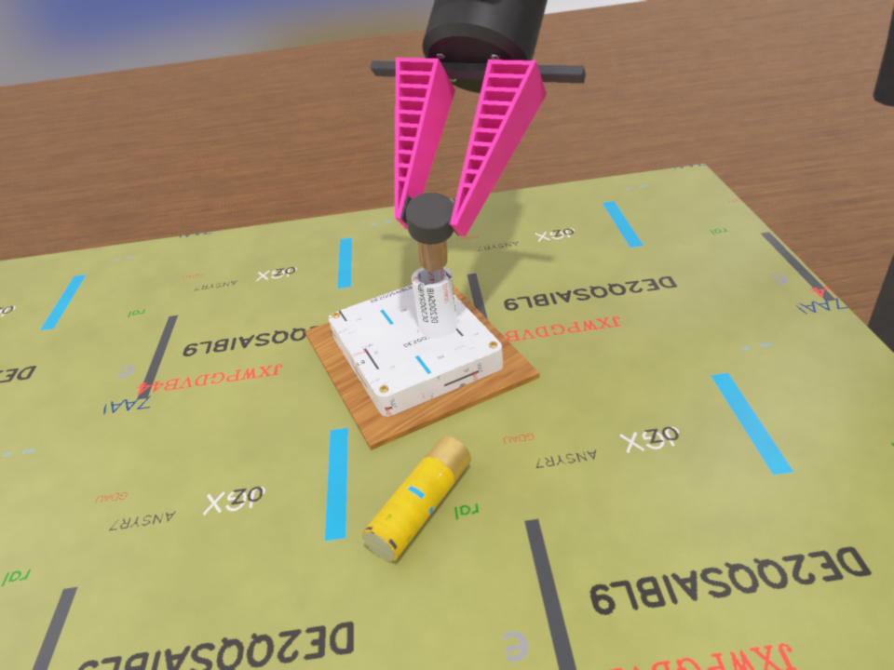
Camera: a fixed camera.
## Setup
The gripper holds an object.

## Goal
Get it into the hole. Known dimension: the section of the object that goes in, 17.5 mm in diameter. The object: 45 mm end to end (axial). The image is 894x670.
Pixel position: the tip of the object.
(433, 259)
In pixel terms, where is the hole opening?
(431, 275)
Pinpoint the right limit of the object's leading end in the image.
(447, 258)
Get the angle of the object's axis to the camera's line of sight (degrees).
38.1
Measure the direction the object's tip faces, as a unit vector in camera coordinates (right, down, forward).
[0.02, 0.52, 0.85]
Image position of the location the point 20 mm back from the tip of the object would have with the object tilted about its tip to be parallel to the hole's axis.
(429, 231)
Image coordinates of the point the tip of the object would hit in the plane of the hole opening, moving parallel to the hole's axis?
(435, 275)
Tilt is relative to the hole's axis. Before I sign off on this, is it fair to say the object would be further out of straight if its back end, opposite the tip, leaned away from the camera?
No
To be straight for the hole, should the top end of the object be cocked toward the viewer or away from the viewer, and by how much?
Away from the viewer, 20.6°
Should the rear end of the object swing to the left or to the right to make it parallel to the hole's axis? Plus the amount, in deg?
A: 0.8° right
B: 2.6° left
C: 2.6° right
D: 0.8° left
B
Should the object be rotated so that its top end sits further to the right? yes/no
no
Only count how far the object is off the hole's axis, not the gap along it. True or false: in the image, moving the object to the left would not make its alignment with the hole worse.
True
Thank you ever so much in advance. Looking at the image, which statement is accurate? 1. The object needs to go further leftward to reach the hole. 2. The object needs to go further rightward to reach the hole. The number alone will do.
1
